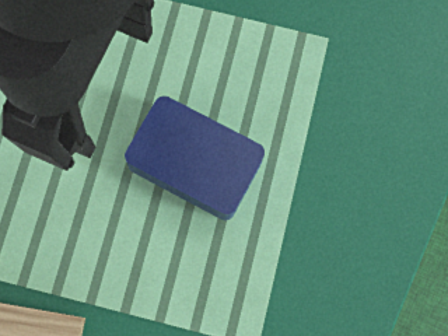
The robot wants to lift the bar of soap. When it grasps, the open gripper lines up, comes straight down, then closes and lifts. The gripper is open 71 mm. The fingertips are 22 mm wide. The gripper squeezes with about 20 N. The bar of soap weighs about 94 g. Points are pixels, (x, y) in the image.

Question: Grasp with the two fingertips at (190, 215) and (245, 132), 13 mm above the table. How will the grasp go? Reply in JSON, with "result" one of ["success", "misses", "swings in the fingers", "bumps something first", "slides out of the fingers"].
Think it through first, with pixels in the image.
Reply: Way in: clear.
The fingers overlap it by 12 mm from their tips.
Width at the pads: 55 mm
Once gripped, the pads press on it head-on.
Weight: about 94 g
Center of mass: (195, 158), 20 mm horizontally from the middle of where it's gripped
The pads can hold that.
Answer: {"result": "success"}
